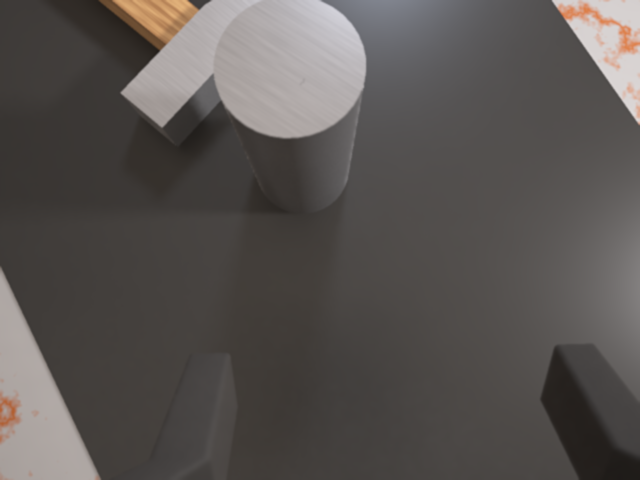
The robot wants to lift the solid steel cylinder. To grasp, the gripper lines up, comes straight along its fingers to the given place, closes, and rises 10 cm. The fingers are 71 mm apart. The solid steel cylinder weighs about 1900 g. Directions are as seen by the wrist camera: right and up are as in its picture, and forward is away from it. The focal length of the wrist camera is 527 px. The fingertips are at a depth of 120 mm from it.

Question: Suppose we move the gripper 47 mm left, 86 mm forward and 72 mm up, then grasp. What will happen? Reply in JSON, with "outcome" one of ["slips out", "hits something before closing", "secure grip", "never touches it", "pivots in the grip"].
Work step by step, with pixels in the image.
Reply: Open fingertips: (148, 139) and (330, 134)
Their height above the table: 88 mm
Way in: a finger hits the solid steel cylinder at (333, 132).
Answer: {"outcome": "hits something before closing"}
